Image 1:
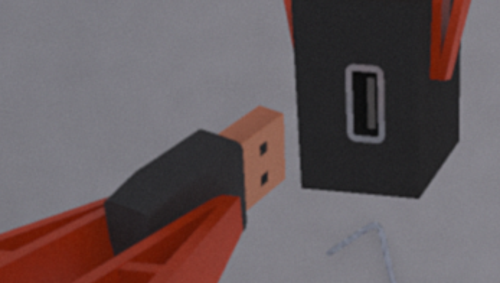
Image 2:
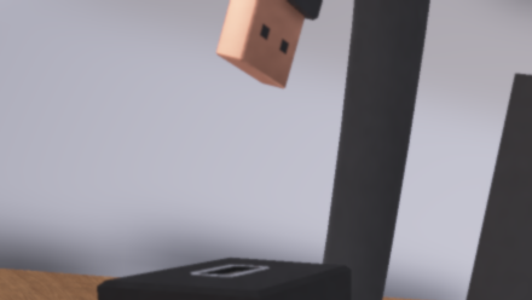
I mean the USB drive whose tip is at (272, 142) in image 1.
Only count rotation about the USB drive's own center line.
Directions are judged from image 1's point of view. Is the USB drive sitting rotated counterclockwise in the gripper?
no

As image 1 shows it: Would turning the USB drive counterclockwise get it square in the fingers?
yes

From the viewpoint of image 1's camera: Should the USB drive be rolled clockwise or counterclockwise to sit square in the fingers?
counterclockwise

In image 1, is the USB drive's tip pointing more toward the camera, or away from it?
away

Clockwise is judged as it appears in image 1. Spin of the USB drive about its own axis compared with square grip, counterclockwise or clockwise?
clockwise
